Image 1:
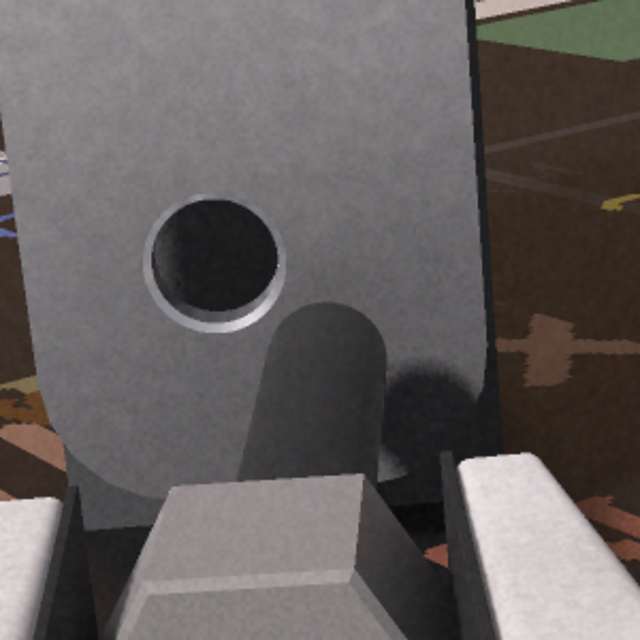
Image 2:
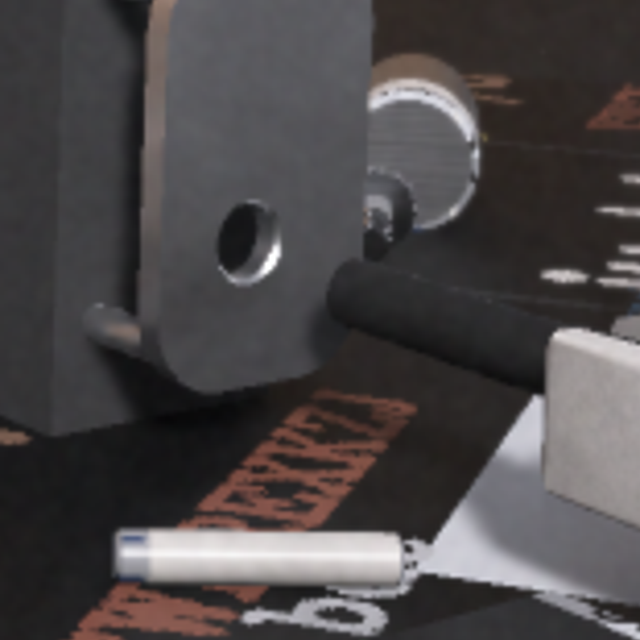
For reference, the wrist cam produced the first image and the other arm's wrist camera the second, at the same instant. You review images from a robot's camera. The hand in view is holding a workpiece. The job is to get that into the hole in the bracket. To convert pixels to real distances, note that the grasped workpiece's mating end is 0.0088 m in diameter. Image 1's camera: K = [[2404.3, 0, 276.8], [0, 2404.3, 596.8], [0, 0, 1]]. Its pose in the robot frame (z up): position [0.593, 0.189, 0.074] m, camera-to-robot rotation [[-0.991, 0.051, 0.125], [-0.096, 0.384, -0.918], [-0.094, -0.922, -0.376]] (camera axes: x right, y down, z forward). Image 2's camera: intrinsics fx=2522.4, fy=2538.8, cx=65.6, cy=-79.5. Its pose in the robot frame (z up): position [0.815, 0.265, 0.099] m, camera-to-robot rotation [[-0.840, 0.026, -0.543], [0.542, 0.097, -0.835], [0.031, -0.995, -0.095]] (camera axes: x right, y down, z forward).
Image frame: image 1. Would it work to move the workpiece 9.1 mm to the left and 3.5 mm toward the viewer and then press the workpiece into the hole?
No. Tilt the workpiece's rear end 2.5 deg to the right, pivoting on its tip. Then make that move, and guide it straight in.
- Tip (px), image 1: (327, 360)
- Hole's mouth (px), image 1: (214, 263)
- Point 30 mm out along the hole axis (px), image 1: (192, 378)
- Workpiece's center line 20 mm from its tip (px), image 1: (312, 451)
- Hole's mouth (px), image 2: (249, 242)
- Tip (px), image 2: (352, 292)
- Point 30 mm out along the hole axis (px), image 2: (414, 291)
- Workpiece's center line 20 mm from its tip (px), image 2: (461, 329)
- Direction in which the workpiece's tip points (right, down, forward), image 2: [-0.57, -0.10, 0.82]
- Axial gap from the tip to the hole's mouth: 10.9 mm
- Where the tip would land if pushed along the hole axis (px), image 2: (295, 274)
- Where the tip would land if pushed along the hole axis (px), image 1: (327, 319)
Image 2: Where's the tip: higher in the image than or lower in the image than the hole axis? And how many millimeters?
Lower, 2.3 mm
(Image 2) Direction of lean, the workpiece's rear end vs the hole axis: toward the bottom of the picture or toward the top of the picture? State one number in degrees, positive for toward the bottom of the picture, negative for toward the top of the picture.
+1.3
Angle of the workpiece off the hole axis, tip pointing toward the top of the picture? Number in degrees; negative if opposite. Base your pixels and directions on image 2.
+1.3
